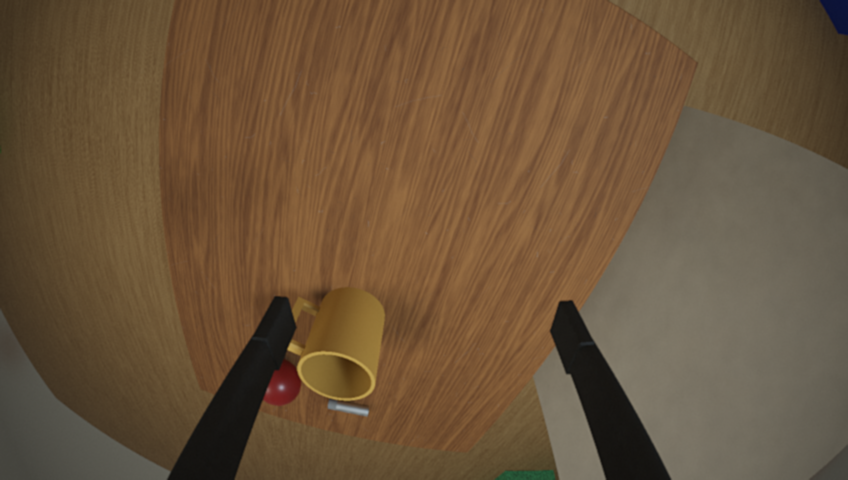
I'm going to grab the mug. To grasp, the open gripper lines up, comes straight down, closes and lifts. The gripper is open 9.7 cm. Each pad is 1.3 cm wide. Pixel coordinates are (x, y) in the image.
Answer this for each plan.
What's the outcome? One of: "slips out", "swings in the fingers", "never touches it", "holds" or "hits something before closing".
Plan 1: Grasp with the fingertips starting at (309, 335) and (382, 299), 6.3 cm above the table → hits something before closing
